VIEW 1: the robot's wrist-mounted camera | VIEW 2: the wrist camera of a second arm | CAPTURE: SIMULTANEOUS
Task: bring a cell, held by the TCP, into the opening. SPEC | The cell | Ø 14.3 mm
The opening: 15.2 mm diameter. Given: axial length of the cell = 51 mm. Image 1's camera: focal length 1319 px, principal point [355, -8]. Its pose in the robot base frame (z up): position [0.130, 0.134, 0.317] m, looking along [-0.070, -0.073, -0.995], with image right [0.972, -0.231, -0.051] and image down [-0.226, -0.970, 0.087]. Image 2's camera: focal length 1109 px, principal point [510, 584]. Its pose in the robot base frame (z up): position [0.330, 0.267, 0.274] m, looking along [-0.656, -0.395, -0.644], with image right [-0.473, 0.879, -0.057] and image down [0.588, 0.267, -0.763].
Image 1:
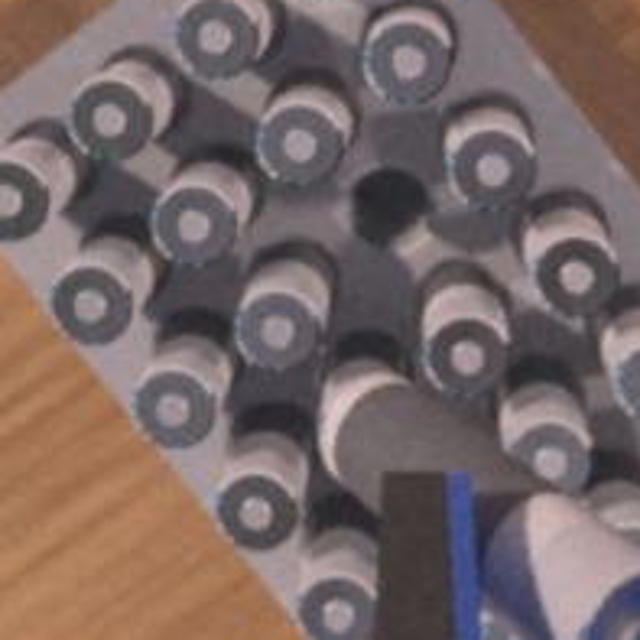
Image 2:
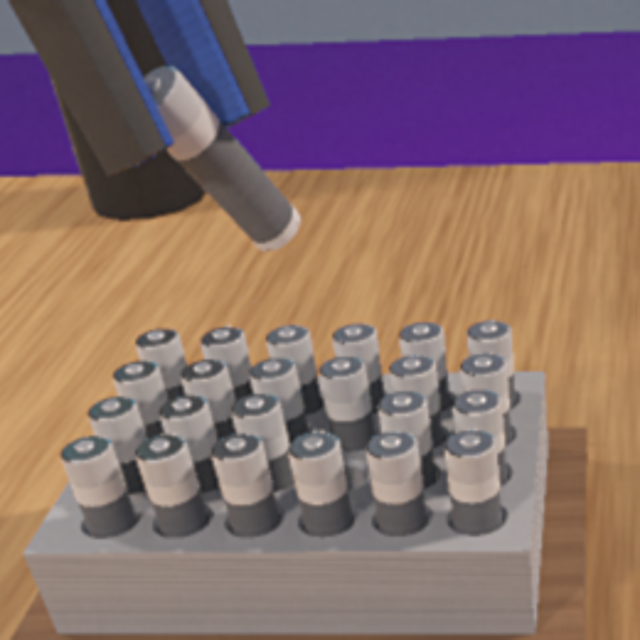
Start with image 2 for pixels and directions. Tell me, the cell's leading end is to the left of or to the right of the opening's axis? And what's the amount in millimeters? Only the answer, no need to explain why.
5 mm left
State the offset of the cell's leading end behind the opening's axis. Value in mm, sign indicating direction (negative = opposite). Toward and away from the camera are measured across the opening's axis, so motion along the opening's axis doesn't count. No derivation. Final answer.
7
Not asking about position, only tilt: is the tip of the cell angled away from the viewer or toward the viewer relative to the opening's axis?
away
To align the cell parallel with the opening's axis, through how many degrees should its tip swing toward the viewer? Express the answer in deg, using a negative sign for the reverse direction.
18.4
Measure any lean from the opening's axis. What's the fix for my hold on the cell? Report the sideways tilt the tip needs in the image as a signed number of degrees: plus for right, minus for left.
-26.0°
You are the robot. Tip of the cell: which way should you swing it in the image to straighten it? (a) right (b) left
b
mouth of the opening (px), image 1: [388, 210]
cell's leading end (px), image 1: [371, 428]
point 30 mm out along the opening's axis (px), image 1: [383, 258]
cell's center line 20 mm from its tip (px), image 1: [459, 498]
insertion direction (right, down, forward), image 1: [0.05, -0.09, 0.99]
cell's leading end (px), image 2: [278, 230]
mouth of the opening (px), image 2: [341, 475]
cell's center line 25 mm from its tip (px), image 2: [220, 164]
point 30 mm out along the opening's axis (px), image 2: [325, 390]
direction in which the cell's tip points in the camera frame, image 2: [0.41, 0.39, 0.82]
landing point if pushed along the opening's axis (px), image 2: [325, 466]
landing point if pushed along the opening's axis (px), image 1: [387, 253]
